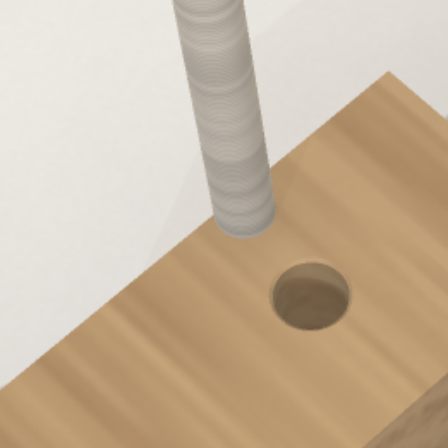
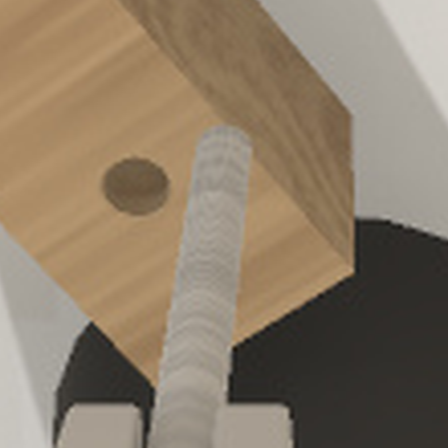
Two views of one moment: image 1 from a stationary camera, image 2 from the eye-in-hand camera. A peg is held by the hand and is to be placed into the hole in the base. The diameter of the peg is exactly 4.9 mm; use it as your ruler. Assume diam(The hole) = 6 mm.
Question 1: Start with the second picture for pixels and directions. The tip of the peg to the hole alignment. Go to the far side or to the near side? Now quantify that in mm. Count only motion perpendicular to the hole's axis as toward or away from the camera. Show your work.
The second picture: tip at (224, 149), hole at (136, 189)
The first picture: tip at (244, 211), hole at (311, 294)
Let g be the gap along the axis, d the offset away from the second picture's camera, and s the offset to the right in the second picture
s ≈ 7.2 mm
In the second picture it looks -4.9 mm out along the axis: 0.53 g + 0.85 d - 0.03 s = -4.9
In the first picture it looks -4.8 mm across the axis (right is positive): 0.99 d + 0.11 s = -4.8
Solving: g = 0.2 mm, d = -5.6 mm
Answer: Far side, 5.6 mm
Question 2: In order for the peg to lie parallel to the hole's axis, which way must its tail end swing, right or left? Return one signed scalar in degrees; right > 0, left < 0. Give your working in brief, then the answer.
Tip at (224, 149)
30 mm back along its center line: (198, 341)
If it were straight, that would be at (199, 353)
The difference has a component of 2.7 px left
At about 13.5 px/mm, that's 2.7 / 13.5 = 0.2 mm
Its tail end leans asin(0.2 / 30) = 0° that way
Answer: 0
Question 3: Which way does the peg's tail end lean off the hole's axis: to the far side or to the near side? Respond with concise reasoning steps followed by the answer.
If it were straight, the peg would be seen about 30° from end-on
It's seen about 28° from end-on
Its tail end leans 30 - 28 = 2° to the near side, so its tip points to the far side
Answer: Near side
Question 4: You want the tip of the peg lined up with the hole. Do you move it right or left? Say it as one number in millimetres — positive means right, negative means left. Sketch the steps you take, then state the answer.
Tip at (224, 149), hole at (136, 189)
Gap along the axis ≈ 0.2 mm
Pushed straight in, it lands at (224, 148)
Its miss has a component of 80.2 px right
Scale that way ≈ 11.14 px/mm
Offset = 80.2 / 11.14 = 7.2 mm
Answer: -7.2
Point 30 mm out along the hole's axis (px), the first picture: (296, 86)
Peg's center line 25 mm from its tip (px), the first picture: (214, 38)
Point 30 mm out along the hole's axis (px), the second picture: (94, 397)
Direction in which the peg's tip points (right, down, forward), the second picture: [0.00, -0.38, 0.93]
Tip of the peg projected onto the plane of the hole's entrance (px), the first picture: (245, 212)
